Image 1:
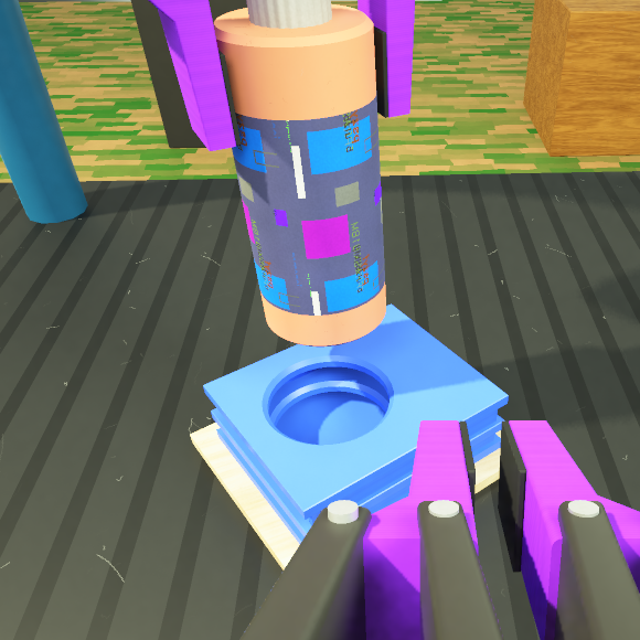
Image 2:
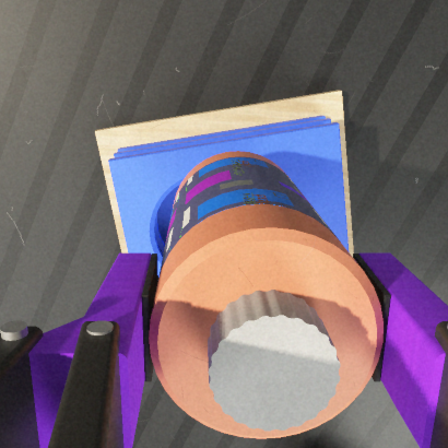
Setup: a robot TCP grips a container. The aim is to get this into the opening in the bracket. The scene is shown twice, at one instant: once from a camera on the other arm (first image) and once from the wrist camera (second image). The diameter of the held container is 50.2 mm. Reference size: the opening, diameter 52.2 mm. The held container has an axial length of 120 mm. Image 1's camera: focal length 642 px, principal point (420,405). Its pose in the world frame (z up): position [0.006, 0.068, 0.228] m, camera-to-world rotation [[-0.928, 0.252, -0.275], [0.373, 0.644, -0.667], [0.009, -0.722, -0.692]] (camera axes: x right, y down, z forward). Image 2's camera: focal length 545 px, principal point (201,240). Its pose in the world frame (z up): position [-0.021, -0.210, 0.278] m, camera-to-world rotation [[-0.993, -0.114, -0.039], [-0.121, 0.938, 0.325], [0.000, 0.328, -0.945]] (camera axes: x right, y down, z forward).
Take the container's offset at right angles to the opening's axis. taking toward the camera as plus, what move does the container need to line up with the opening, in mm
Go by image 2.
-16.3 mm
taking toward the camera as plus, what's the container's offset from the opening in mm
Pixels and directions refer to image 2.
+16.3 mm
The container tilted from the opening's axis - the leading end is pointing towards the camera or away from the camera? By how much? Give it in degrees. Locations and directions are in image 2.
1° away
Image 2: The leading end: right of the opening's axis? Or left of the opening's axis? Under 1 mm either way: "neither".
Right
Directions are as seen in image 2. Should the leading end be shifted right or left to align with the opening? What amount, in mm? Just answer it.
11.8 mm left
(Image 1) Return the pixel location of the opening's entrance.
(328,396)
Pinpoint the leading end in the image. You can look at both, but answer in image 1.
(327,313)
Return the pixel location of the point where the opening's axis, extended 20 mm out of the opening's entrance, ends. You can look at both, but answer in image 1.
(324,361)
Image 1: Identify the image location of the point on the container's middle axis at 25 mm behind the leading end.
(320,260)
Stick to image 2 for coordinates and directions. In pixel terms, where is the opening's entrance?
(210,232)
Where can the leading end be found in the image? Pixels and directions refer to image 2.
(235,213)
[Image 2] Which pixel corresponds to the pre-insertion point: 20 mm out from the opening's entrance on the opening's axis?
(211,247)
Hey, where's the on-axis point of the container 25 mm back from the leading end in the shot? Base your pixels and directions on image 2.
(240,231)
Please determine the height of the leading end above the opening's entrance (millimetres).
29.1
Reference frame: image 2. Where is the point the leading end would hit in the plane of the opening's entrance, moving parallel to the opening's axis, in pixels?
(231,194)
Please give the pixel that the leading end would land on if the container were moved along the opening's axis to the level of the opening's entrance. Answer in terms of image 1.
(332,366)
